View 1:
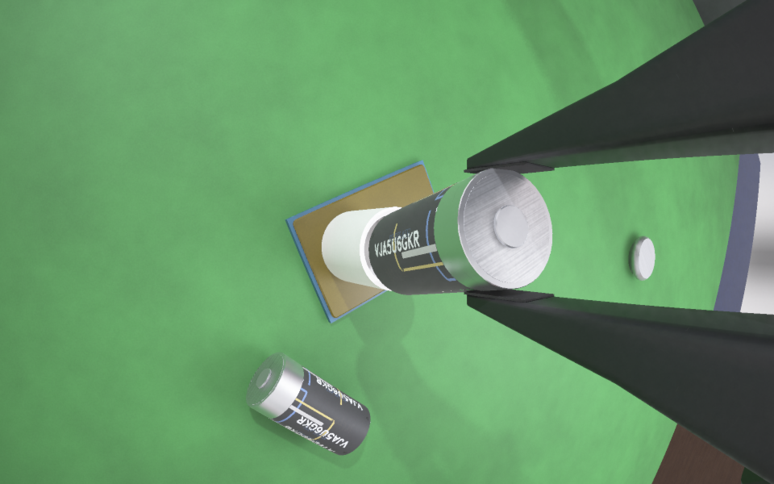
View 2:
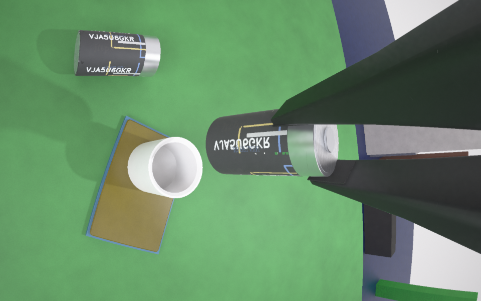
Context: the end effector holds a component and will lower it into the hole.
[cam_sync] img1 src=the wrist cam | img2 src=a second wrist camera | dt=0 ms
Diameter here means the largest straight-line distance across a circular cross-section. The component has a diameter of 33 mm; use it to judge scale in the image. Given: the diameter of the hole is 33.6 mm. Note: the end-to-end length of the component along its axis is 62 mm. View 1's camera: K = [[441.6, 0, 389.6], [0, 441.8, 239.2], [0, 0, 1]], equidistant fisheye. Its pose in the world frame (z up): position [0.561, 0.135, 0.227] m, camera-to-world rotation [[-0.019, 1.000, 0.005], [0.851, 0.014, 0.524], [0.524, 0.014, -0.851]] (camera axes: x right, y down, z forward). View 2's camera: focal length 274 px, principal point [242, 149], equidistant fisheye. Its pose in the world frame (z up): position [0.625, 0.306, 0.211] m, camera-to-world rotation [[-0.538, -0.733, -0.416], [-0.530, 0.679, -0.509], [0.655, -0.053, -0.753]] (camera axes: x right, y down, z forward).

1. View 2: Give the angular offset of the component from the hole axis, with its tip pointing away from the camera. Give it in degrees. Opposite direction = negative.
-11

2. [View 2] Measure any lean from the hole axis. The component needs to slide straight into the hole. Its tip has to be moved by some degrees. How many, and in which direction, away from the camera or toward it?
11 degrees, away from the camera.

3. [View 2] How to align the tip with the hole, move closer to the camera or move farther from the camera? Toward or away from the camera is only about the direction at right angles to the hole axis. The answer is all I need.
closer

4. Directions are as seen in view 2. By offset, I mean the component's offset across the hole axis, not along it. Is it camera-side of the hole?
No.

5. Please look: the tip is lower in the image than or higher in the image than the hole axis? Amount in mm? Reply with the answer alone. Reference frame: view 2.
higher, 11.8 mm

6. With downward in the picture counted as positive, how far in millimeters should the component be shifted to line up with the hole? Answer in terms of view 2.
+11.8 mm

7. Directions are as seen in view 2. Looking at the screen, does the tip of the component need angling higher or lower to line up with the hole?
Lower

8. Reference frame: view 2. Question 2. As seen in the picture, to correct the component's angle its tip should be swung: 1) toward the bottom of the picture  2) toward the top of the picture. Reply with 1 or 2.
1
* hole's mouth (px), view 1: [397, 249]
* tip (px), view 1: [408, 252]
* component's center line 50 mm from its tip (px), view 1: [485, 233]
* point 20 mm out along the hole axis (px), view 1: [421, 250]
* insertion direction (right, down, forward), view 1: [-0.52, -0.01, 0.85]
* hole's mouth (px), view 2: [176, 167]
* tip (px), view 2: [225, 145]
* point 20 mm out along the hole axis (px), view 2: [192, 167]
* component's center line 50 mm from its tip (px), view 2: [306, 141]
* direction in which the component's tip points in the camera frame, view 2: [-0.79, 0.03, 0.61]
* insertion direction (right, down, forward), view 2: [-0.66, 0.05, 0.75]
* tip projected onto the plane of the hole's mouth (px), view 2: [193, 148]
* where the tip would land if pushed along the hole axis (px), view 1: [363, 249]

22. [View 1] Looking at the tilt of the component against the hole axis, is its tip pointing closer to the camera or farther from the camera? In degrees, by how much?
farther, 8°

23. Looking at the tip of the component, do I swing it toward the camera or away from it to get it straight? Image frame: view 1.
Toward
